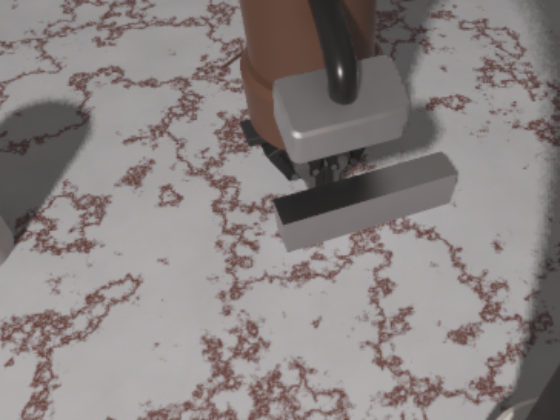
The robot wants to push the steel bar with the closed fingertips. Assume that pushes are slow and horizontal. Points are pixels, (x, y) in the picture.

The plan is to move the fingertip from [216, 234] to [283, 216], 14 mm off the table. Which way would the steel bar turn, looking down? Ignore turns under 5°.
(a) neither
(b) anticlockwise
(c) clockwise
a
